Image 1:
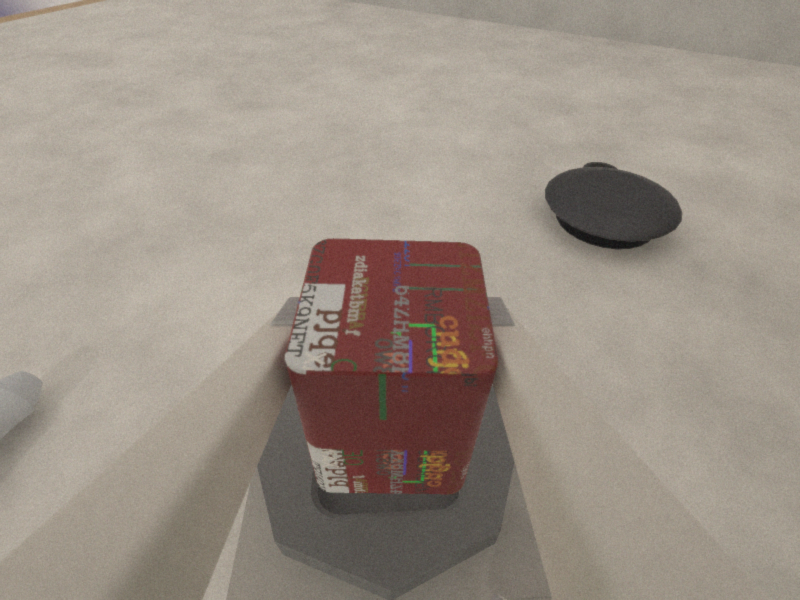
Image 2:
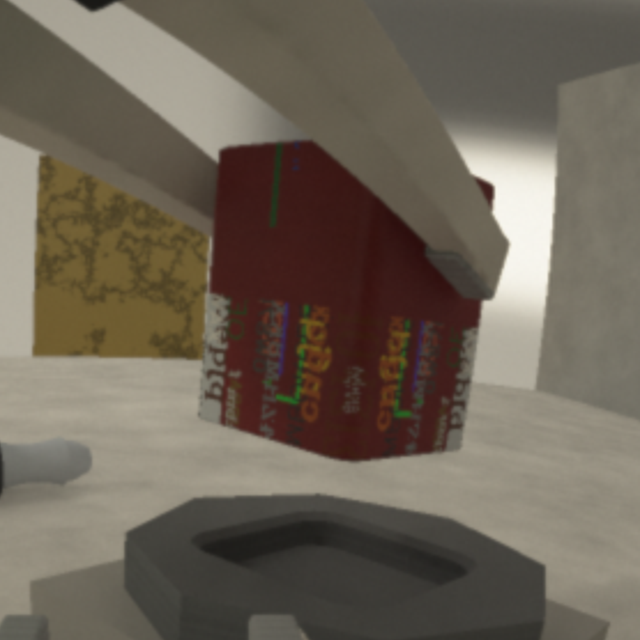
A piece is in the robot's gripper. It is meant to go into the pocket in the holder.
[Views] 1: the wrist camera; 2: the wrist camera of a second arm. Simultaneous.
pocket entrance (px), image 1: (388, 440)
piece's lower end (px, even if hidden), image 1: (392, 425)
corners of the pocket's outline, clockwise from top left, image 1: (327, 386), (448, 381), (464, 505), (314, 513)
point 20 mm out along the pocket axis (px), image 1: (386, 410)
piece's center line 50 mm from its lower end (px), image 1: (394, 311)
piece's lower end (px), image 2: (331, 431)
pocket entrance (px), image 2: (338, 550)
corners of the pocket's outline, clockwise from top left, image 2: (184, 539), (320, 509), (482, 562), (363, 610)
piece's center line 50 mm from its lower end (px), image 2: (358, 185)
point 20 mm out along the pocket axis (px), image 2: (348, 463)
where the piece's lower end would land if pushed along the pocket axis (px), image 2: (317, 561)
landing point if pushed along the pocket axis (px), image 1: (394, 466)
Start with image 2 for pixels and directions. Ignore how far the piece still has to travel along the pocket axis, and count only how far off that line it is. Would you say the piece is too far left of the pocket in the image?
Yes
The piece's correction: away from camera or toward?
Away from the camera.
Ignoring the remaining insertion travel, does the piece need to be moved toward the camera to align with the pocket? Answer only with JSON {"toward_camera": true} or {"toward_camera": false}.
{"toward_camera": false}
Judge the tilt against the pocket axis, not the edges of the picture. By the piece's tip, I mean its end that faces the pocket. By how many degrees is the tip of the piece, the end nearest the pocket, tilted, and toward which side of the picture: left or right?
2° to the left
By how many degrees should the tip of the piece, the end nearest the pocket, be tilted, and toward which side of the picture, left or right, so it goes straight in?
2° to the right
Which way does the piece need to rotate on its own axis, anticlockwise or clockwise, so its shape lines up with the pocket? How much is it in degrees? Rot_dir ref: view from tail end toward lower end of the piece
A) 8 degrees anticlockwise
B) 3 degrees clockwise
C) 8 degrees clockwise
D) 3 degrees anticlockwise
D
